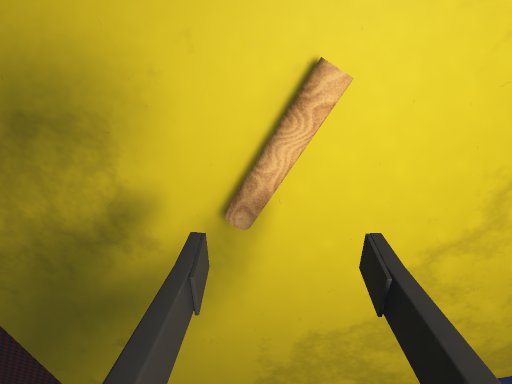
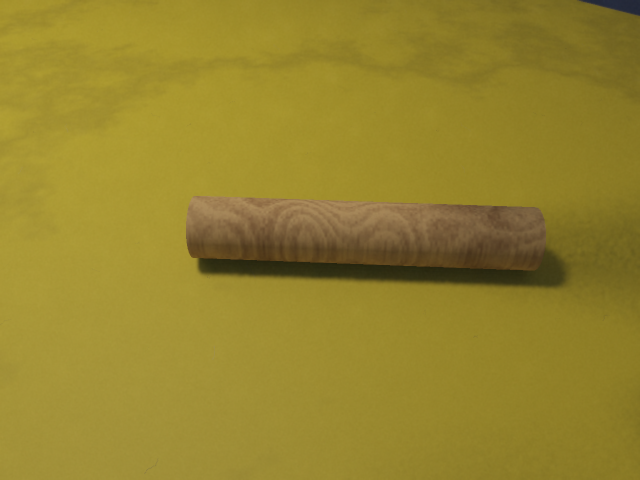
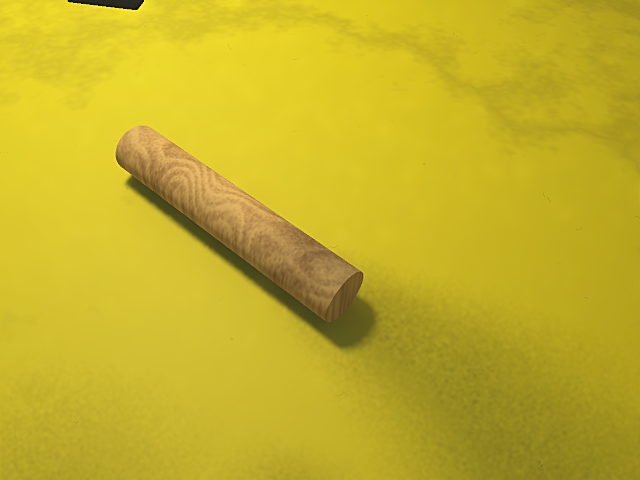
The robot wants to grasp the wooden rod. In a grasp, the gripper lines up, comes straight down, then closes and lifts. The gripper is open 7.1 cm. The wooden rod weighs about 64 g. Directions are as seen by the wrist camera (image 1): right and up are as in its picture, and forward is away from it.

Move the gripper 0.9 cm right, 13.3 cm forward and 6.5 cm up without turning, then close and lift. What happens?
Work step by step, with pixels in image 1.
Open fingertips: (241, 148) and (321, 148)
Their height above the table: 0.6 cm
Way in: clear.
The fingers overlap it by 2.3 cm from their tips.
Width at the pads: 4.5 cm
Once gripped, the pads press on it about 5° from head-on.
Weight: about 64 g
Center of mass: (281, 152), 0.1 cm horizontally from the middle of where it's gripped
The pads can hold that.
Answer: It's held firmly, and lifts cleanly.
